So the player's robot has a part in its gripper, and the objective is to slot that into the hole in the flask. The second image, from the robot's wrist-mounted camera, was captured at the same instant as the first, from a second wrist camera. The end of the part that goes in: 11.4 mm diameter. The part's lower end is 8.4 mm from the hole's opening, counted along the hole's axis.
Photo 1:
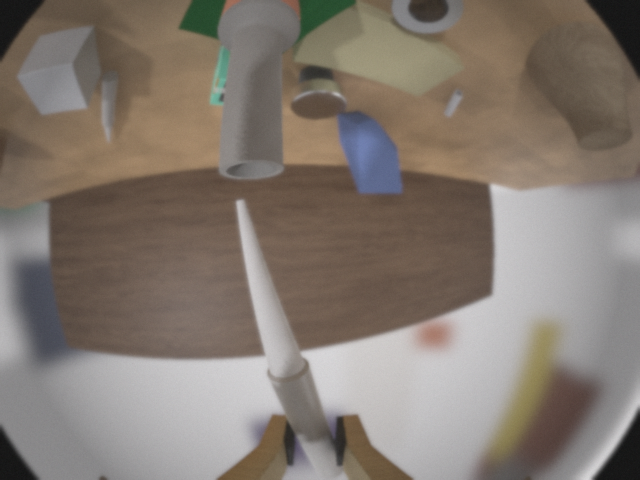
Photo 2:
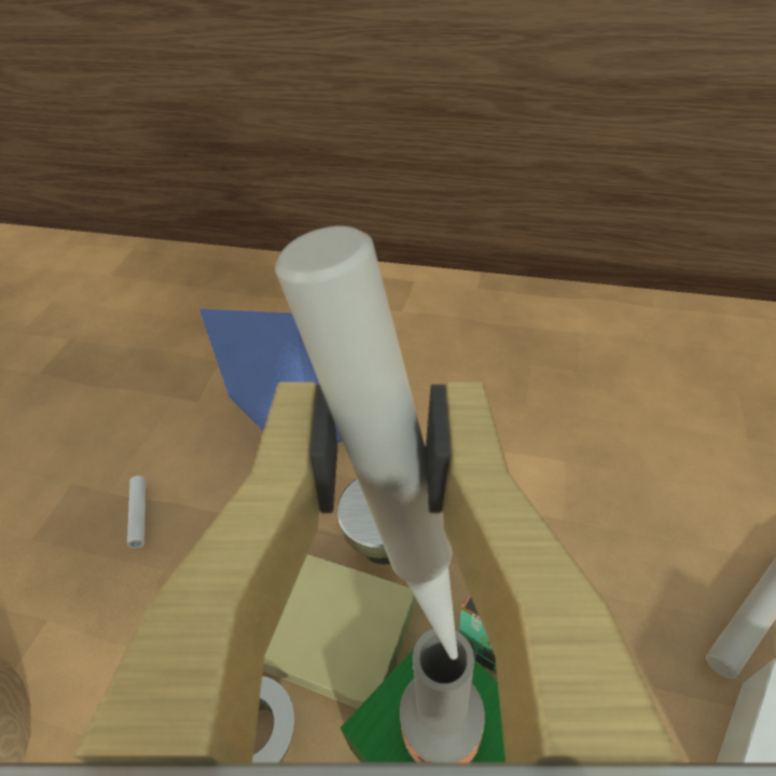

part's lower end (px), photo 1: [240, 200]
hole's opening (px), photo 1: [251, 170]
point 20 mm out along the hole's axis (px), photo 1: [254, 243]
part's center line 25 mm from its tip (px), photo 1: [262, 291]
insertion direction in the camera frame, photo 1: [-0.06, -1.00, -0.04]
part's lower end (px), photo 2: [453, 655]
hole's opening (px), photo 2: [443, 658]
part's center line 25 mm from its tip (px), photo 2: [439, 612]
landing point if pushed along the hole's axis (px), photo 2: [452, 665]
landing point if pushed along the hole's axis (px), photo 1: [240, 170]
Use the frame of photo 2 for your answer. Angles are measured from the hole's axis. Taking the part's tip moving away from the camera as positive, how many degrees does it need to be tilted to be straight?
4°
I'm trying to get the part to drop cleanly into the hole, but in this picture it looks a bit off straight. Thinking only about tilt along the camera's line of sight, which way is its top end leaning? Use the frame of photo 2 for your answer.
Away from the camera
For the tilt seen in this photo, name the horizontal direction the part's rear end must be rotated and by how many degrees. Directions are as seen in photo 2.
Right, 9°
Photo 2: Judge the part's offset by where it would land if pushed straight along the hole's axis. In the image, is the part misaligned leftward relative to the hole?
No
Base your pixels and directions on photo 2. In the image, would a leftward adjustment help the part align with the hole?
Yes
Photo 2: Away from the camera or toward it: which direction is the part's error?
Toward the camera.
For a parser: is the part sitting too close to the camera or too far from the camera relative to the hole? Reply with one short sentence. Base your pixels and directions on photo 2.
It is too close to the camera.
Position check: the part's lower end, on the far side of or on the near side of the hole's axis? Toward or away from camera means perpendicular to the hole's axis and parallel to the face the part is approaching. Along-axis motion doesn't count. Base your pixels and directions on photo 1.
near side
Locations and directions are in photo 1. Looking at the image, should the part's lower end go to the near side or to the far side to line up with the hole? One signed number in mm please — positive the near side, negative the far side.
-1.1
